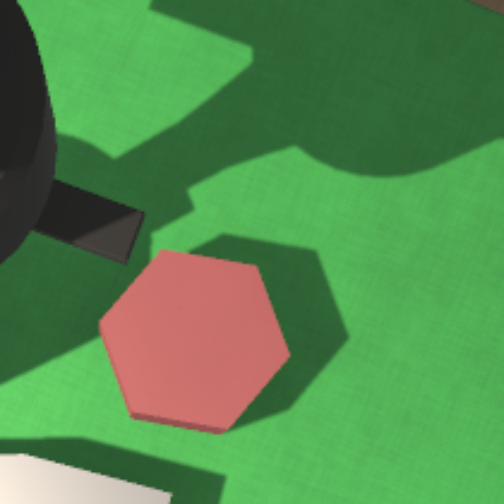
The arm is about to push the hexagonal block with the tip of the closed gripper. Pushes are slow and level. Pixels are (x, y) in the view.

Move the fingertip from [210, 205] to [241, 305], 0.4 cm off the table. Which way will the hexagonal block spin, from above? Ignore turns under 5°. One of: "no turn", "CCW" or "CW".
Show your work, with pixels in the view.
In the view, it goes mostly down.
The center of mass is at [191, 344]. Projected to the push's height, it's at [189, 348].
The push's line passes right of the center of mass.
Pushing down, right of the center of mass, turns it clockwise.
Answer: CW
